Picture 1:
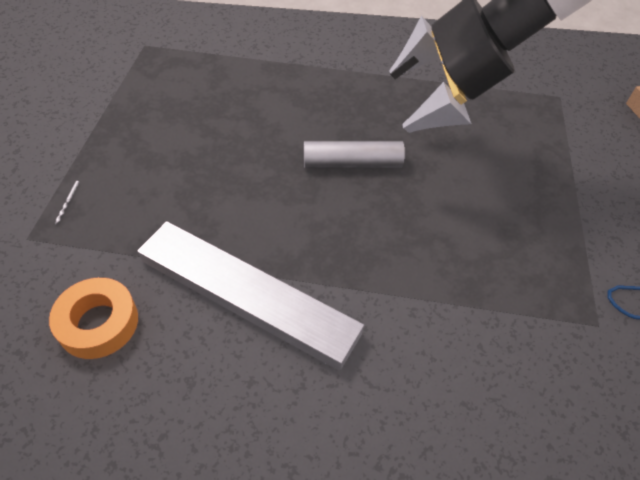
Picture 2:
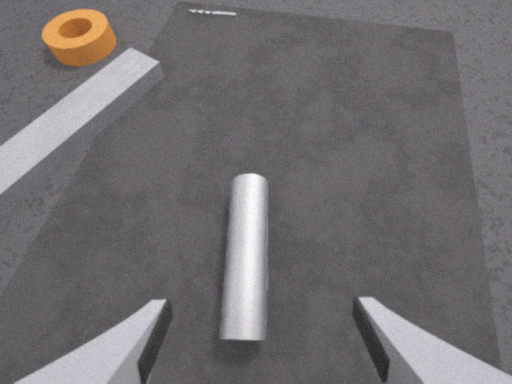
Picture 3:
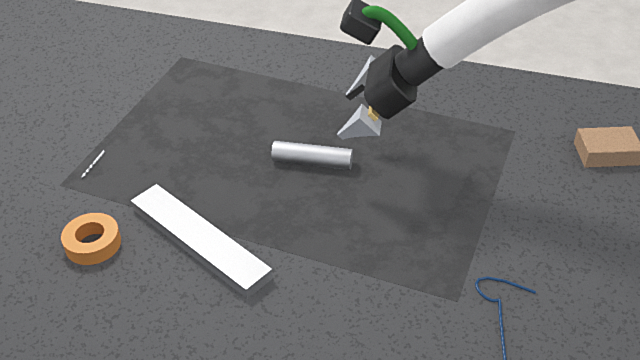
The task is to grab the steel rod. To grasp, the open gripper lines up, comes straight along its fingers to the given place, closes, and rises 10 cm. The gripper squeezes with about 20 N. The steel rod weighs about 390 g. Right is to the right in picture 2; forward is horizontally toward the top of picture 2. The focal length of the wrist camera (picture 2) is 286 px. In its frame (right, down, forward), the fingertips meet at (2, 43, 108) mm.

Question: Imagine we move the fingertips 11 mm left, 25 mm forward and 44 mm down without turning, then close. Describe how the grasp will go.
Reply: It slips out as the fingers close.

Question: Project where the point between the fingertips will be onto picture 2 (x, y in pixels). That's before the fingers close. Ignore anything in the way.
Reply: (242, 266)
